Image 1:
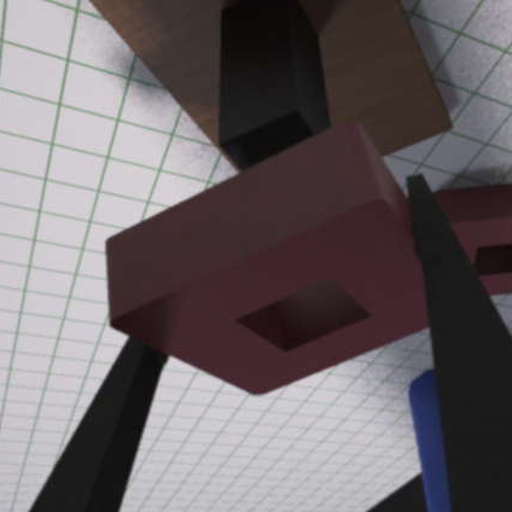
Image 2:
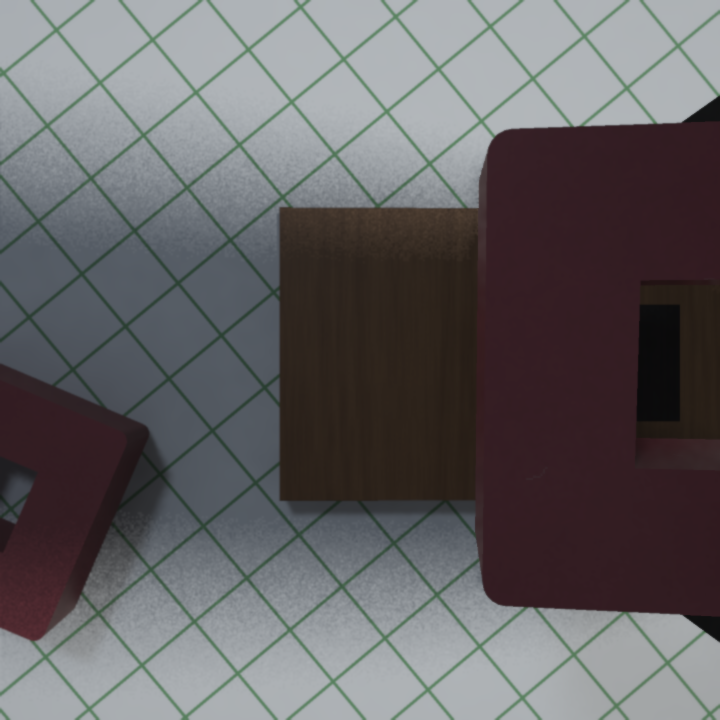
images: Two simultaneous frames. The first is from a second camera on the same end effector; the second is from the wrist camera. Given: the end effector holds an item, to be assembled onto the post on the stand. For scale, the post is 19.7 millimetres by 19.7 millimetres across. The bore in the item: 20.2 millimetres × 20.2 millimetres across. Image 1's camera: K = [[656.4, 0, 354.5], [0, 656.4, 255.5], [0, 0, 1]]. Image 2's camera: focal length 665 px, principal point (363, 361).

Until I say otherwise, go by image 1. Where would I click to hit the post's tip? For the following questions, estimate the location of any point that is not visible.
(279, 156)
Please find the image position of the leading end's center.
(289, 245)
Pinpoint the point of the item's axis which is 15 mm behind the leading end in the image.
(304, 307)
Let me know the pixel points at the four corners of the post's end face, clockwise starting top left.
(218, 144), (297, 109), (336, 167), (263, 197)
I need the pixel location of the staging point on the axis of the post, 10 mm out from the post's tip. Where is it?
(281, 188)
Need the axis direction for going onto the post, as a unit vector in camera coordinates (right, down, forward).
[-0.11, -0.79, 0.61]
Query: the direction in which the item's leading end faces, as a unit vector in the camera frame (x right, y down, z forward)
[-0.24, -0.82, 0.52]
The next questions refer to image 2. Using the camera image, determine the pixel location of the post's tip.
(621, 363)
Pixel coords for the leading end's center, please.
(679, 362)
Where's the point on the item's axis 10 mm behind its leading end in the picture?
(709, 369)
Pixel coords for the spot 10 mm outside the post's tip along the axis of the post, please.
(648, 363)
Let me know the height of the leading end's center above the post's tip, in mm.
24 mm
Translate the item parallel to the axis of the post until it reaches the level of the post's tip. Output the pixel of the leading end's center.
(607, 362)
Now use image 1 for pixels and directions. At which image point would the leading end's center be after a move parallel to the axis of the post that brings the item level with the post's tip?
(284, 163)
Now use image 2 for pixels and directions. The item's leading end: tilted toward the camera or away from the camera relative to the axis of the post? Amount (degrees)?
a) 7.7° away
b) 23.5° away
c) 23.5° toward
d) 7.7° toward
a
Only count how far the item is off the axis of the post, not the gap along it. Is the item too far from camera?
No
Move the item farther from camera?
Yes
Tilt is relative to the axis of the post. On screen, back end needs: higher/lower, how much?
Higher, 4.7°
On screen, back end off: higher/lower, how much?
Lower, 4.7°
